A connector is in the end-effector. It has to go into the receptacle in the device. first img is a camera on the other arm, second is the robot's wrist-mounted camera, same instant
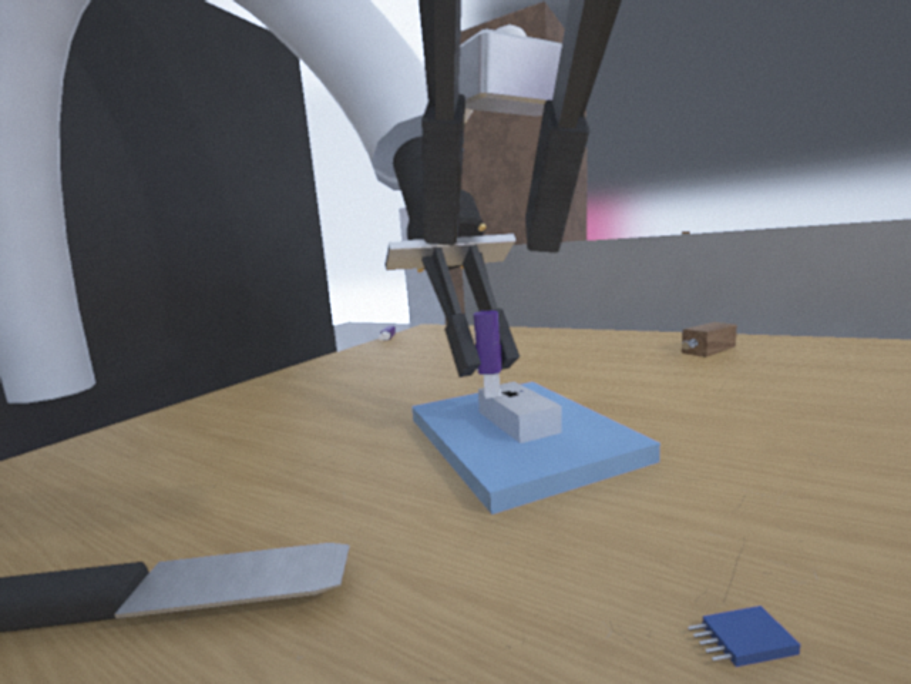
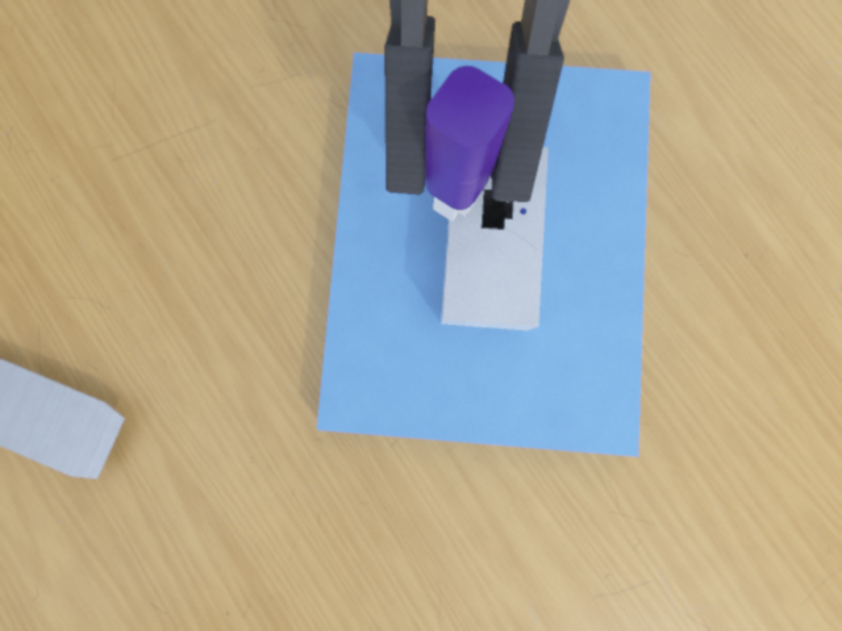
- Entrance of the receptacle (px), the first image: (509, 394)
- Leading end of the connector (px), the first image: (491, 395)
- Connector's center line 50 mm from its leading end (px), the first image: (485, 314)
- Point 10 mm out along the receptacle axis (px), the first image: (508, 378)
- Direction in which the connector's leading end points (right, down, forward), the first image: [0.08, 0.98, 0.18]
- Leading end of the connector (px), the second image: (454, 199)
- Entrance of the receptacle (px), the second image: (494, 209)
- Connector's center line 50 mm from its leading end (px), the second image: (469, 109)
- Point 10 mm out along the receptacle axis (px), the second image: (499, 198)
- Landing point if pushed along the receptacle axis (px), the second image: (453, 200)
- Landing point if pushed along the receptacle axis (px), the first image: (491, 396)

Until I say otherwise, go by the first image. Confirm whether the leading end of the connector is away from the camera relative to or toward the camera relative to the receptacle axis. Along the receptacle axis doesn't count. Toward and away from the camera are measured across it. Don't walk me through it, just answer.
Toward

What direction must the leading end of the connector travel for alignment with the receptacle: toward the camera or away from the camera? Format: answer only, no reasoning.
Away

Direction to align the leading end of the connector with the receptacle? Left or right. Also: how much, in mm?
Right, 11 mm

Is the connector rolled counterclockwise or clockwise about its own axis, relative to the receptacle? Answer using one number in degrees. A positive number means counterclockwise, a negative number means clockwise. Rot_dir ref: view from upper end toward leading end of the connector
-30

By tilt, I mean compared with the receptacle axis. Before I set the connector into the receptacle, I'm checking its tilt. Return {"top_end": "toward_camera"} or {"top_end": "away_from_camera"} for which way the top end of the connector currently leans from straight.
{"top_end": "away_from_camera"}
